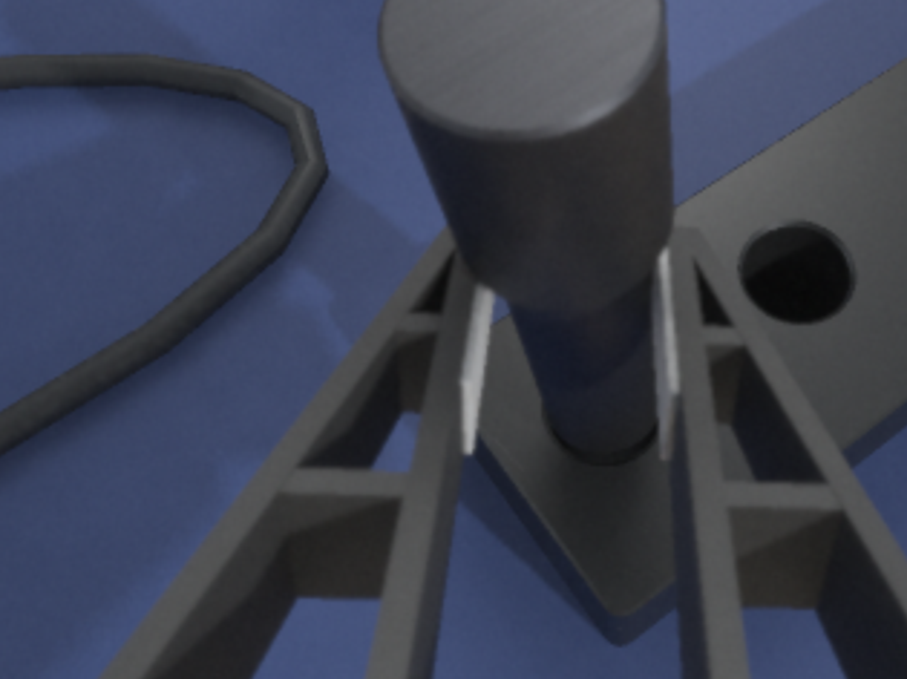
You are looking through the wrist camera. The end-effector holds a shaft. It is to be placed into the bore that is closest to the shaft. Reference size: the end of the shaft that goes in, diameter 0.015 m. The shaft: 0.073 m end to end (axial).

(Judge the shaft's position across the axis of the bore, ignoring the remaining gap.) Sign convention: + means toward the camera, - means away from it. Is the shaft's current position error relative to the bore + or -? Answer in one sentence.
The error is +.
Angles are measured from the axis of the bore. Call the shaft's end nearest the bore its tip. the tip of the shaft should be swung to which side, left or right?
left
